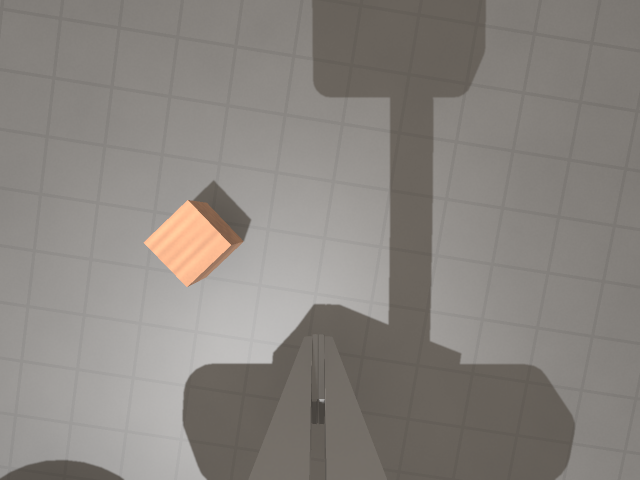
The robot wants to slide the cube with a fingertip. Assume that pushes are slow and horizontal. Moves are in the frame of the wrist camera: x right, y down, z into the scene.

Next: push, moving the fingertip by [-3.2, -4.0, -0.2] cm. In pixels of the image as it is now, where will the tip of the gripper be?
[228, 237]

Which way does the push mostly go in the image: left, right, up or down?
up

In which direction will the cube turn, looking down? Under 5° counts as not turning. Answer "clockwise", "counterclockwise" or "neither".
counterclockwise
